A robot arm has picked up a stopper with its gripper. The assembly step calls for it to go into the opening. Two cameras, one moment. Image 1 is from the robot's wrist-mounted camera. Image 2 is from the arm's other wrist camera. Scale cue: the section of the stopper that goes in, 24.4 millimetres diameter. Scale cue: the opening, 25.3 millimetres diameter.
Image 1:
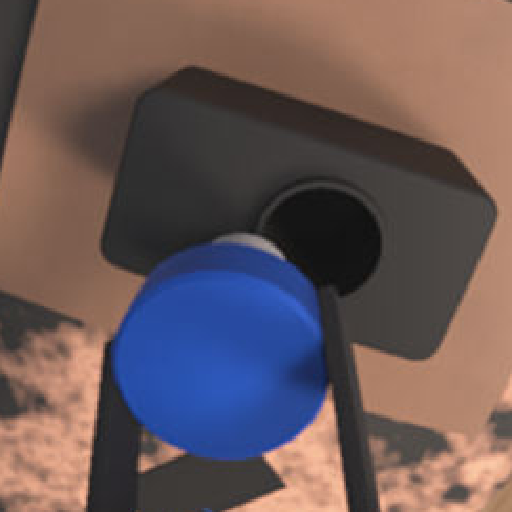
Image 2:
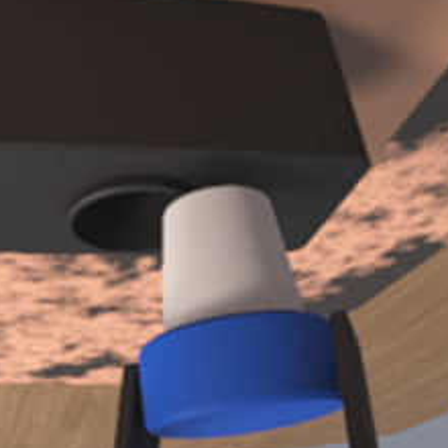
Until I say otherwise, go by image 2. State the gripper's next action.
Shift the stopper 15.9 mm left and 6.9 mm away from the camera. Then guide it straight in.
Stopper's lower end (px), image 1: (241, 279)
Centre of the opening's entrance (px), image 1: (321, 246)
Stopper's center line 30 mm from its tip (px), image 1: (225, 347)
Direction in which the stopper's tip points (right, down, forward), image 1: [0.11, -0.21, 0.97]
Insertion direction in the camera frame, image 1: [0.12, -0.24, 0.96]
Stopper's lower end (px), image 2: (217, 212)
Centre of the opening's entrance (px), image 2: (135, 223)
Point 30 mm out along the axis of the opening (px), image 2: (151, 371)
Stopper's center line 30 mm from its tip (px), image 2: (241, 369)
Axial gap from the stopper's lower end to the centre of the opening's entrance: 3.5 mm
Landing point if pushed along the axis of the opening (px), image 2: (214, 196)
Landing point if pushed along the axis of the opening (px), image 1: (243, 273)
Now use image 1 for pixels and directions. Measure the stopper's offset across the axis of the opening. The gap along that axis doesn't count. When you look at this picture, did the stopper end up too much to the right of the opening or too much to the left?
left
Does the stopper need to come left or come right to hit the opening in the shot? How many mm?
Right, 15.4 mm
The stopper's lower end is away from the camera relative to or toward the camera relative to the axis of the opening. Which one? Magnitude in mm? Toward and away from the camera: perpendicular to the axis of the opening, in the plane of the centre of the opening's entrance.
Away, 8.0 mm
